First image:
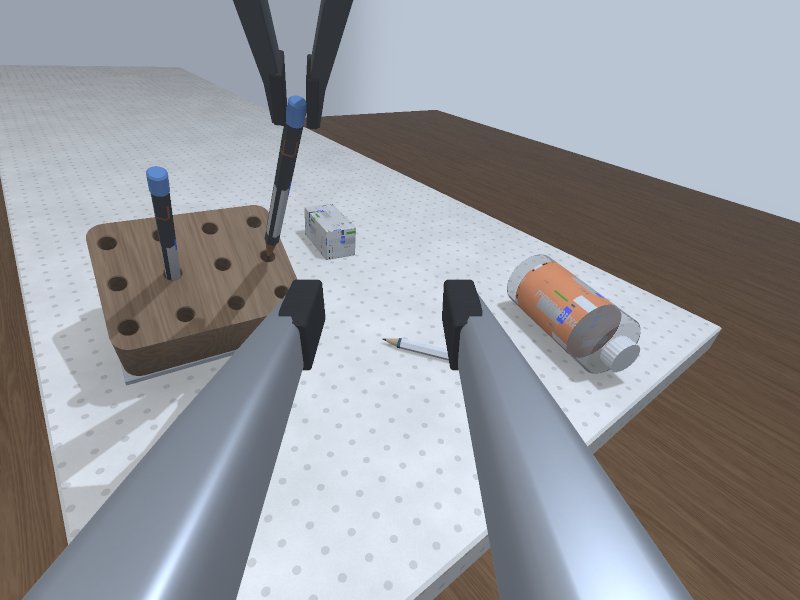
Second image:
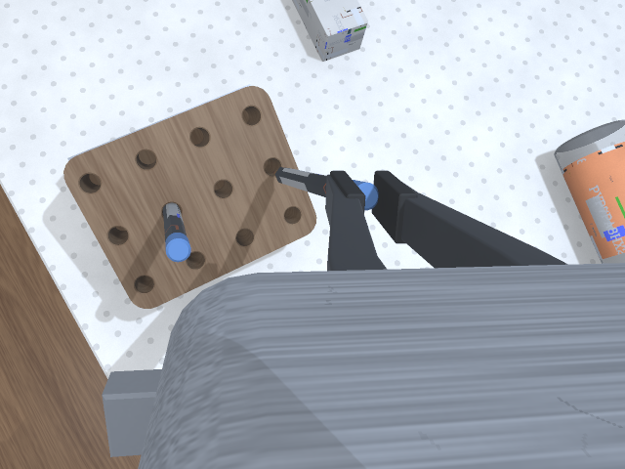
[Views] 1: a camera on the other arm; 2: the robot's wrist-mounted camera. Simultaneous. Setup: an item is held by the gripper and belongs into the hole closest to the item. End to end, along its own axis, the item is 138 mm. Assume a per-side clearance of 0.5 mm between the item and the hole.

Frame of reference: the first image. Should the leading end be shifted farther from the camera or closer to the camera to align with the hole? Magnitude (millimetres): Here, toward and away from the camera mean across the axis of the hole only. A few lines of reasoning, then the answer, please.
The first image: leading end at [268, 259], hole at [267, 255]
The second image: leading end at [273, 172], hole at [273, 167]
Let g be the gap along the axis, d the offset away from the first image's camera, and s the offset to the right in the first image
s ≈ 0.5 mm
In the first image it looks -2.5 mm out along the axis: 0.58 g + 0.82 d = -2.5
In the second image it looks 2.9 mm across the axis (down is positive): -0.96 d - 0.3 s = 2.9
Solving: g = 0.2 mm, d = -3.2 mm
=> farther, 3.2 mm

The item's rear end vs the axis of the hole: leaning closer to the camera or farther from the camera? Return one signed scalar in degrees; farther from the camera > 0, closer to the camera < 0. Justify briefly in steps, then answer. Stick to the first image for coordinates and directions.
If it were straight, the item would be seen about 35° from end-on
It's seen about 36° from end-on
Its rear end leans 36 - 35 = 1° farther from the camera, so its leading end points closer to the camera
=> 1

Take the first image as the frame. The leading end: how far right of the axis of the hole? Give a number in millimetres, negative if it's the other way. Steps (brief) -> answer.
Leading end at [268, 259], hole at [267, 255]
Gap along the axis ≈ 0.2 mm
Pushed straight in, it lands at [268, 259]
Its miss has a component of 0.7 px right
Scale that way ≈ 1.38 px/mm
Offset = 0.7 / 1.38 = 0.5 mm
=> 0.5

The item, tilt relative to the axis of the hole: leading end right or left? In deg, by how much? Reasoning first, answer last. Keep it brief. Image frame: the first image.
Leading end at [268, 259]
50 mm back along its center line: [276, 215]
If it were straight, that would be at [274, 216]
The difference has a component of 1.3 px right
At about 1.58 px/mm, that's 1.3 / 1.58 = 0.8 mm
Its rear end leans asin(0.8 / 50) = 1° that way, so its leading end points left
=> left, 1°

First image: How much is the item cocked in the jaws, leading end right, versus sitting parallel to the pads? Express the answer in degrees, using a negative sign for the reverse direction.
-10
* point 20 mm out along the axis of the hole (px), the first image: [270, 239]
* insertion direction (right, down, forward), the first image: [-0.33, 0.48, 0.81]
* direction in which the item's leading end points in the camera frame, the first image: [-0.35, 0.50, 0.79]
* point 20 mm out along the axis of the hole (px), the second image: [280, 170]
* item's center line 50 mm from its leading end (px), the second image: [296, 178]
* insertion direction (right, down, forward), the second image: [-0.28, -0.20, 0.94]
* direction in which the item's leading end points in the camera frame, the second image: [-0.30, -0.17, 0.94]
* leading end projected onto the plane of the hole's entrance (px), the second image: [273, 172]

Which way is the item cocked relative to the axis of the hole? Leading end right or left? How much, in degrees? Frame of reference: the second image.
left, 1°
